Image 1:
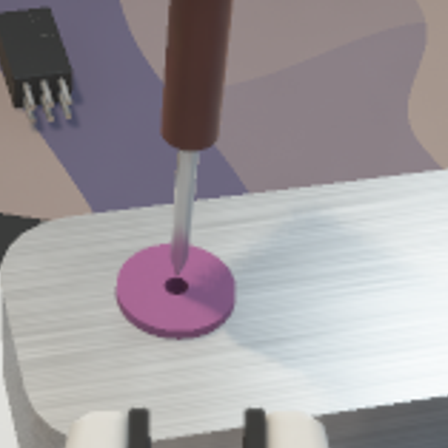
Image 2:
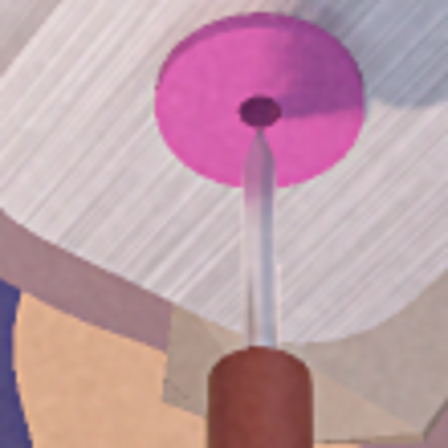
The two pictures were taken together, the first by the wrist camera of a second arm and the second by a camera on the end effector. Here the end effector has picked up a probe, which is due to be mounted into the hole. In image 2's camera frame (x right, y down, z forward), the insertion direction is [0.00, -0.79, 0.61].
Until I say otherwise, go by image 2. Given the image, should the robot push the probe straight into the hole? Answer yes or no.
Yes. It's lined up and straight, so push it straight in.
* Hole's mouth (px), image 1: (176, 286)
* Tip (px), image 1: (177, 275)
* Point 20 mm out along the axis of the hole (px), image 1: (185, 178)
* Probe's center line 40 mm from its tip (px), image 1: (197, 39)
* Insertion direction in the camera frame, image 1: [-0.07, 0.69, 0.72]
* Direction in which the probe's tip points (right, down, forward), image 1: [-0.07, 0.69, 0.72]
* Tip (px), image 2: (259, 129)
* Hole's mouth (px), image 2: (260, 112)
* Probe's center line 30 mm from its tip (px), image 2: (259, 430)
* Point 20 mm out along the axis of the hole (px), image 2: (260, 301)
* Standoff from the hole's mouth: 2.1 mm
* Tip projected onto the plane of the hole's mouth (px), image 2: (259, 111)
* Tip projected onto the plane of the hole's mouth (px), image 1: (176, 285)

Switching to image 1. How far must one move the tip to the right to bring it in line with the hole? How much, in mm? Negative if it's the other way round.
0.0
